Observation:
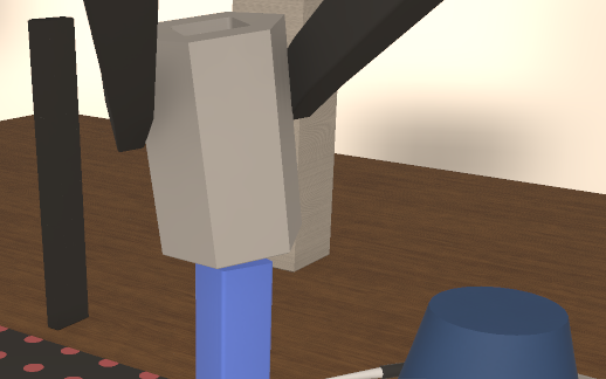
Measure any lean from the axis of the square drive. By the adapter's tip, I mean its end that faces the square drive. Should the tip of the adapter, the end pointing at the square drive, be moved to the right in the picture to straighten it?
No
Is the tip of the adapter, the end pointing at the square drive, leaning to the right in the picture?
Yes
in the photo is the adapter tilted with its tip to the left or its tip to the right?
right
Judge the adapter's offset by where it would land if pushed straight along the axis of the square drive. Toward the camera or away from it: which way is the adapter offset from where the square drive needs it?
Toward
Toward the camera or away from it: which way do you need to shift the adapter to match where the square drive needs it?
Away
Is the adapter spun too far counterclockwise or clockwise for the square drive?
Clockwise
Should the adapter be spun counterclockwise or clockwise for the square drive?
Counterclockwise
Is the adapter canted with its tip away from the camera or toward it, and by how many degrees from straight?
Tip away from the camera, 4.4°
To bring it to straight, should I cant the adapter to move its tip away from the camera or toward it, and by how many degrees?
Tip toward the camera, 4.4°
